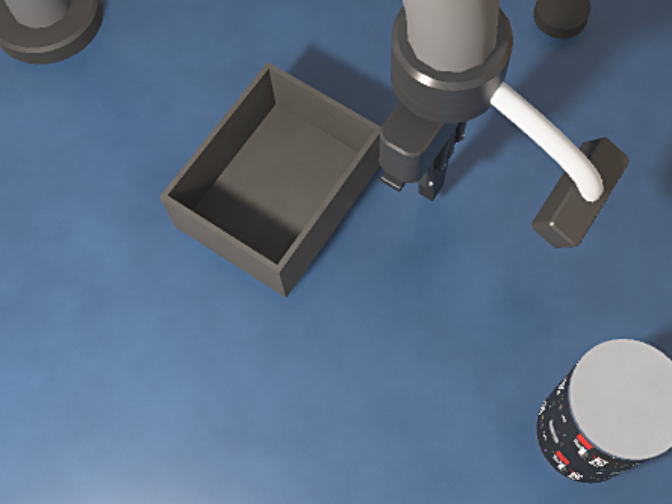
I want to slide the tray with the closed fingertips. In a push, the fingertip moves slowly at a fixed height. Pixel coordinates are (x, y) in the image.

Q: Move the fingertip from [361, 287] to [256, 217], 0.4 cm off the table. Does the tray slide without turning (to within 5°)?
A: No
